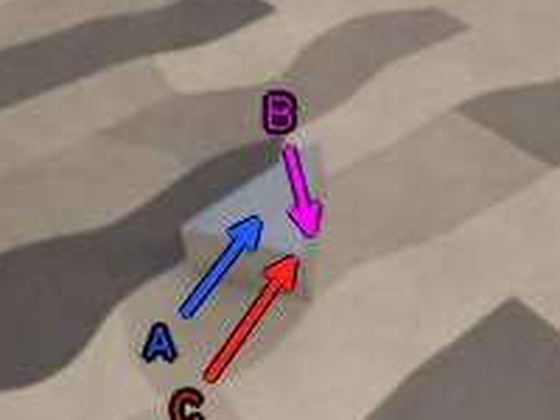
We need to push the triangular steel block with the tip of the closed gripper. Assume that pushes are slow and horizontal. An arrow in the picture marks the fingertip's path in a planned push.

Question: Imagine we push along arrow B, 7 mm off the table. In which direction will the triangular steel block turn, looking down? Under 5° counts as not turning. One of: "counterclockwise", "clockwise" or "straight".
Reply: clockwise
